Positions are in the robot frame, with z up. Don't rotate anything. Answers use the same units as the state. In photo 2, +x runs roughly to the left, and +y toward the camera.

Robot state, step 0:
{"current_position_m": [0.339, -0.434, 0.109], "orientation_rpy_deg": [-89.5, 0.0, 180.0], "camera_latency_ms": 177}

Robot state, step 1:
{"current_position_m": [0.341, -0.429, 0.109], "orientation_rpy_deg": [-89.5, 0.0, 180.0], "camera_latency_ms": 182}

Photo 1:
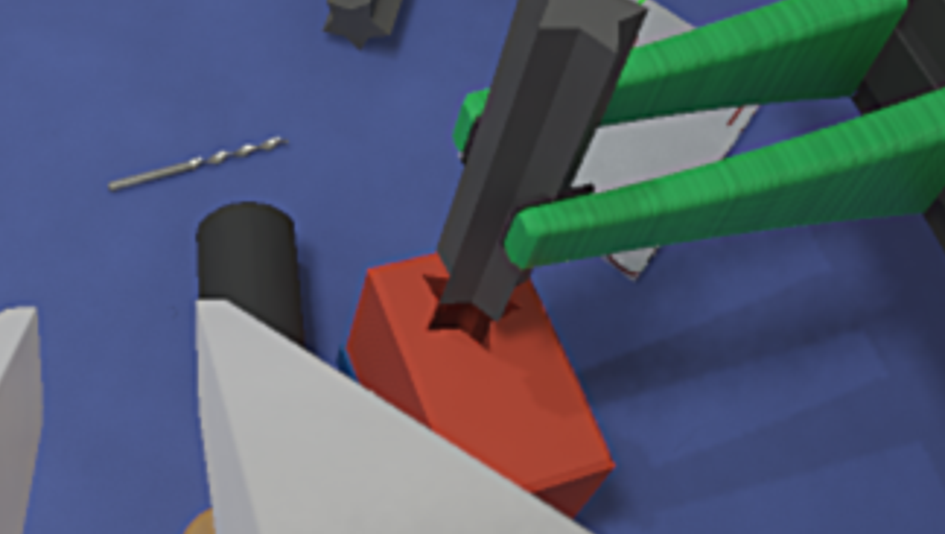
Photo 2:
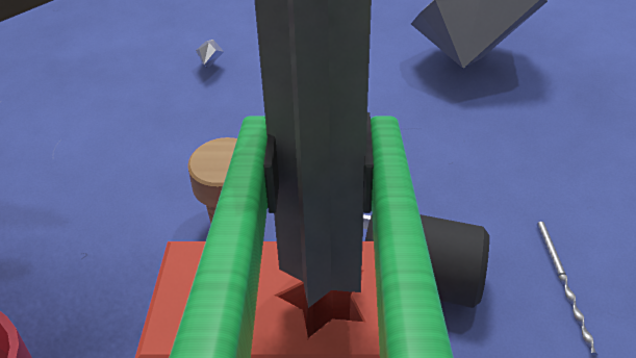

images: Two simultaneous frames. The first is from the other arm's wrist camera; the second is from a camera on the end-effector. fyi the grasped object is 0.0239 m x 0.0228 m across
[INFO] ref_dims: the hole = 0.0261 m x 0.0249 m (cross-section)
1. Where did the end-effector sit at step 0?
[0.339, -0.434, 0.109]

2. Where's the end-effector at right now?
[0.341, -0.429, 0.109]

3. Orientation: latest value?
[-89.5, 0.0, 180.0]
